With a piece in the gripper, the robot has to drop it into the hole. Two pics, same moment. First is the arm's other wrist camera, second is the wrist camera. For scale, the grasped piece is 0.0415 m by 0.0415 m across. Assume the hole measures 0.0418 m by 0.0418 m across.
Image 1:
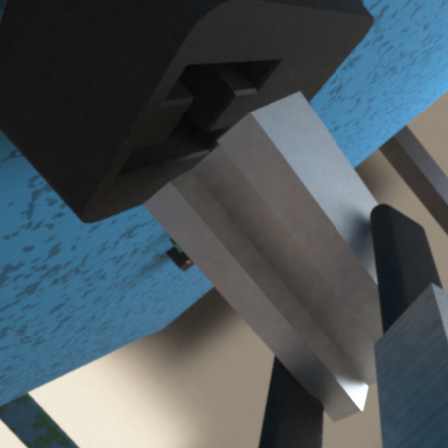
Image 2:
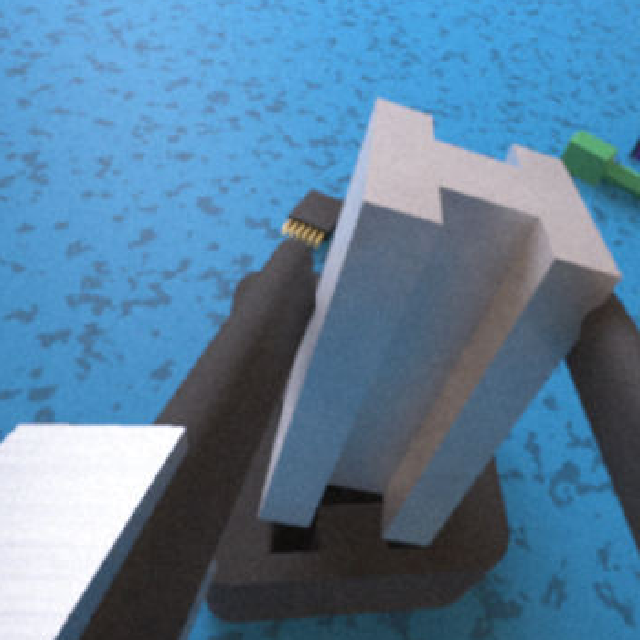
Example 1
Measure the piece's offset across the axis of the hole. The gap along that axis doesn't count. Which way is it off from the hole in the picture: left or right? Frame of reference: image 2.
Left

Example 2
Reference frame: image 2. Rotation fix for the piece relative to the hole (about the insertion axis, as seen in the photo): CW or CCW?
CCW

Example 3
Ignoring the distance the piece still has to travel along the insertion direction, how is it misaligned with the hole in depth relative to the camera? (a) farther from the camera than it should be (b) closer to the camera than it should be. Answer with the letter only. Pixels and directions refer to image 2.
b

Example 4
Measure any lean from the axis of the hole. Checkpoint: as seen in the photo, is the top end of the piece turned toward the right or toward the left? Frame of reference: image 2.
right

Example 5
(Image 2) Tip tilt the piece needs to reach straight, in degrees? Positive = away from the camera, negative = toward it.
+10°

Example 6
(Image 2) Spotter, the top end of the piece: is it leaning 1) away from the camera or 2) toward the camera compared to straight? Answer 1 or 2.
1
